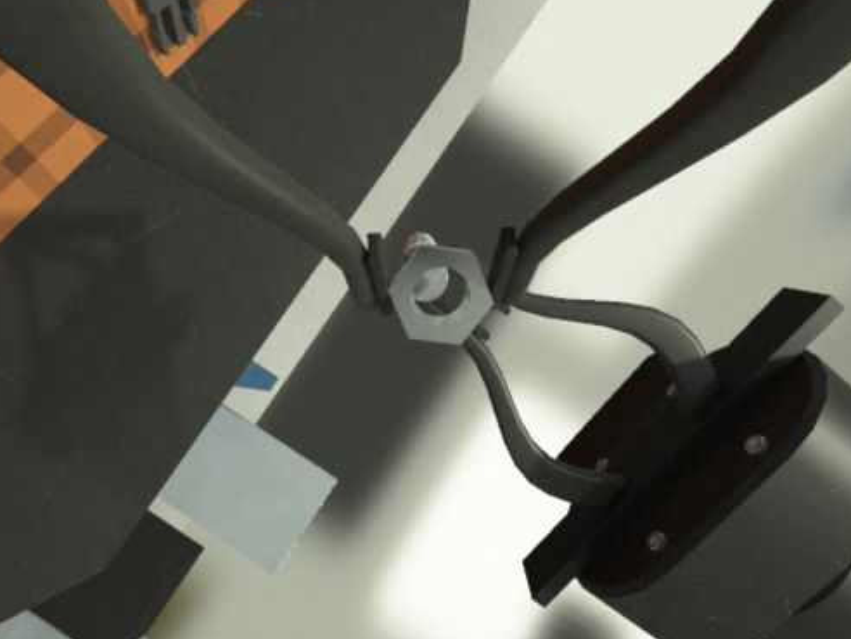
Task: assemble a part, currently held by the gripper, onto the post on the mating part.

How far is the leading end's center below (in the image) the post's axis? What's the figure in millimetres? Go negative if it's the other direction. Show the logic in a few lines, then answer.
Leading end at (438, 289), post at (424, 278)
Gap along the axis ≈ 10.8 mm
Pushed straight on, it lands at (436, 282)
Its miss has a component of 3.6 px toward the bottom of the picture
Scale that way ≈ 4.82 px/mm
Offset = 3.6 / 4.82 = 0.7 mm
Answer: 0.7

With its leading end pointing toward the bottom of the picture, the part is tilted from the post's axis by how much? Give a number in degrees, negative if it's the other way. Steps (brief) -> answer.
Leading end at (438, 289)
10 mm back along its center line: (441, 298)
If it were straight, that would be at (441, 298)
The difference has a component of 0.0 px toward the bottom of the picture
At about 5.86 px/mm, that's 0.0 / 5.86 = 0.0 mm
Its back end leans asin(0.0 / 10) = 0° that way
Answer: 0

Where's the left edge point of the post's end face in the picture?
(401, 278)

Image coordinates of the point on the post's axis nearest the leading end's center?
(425, 285)
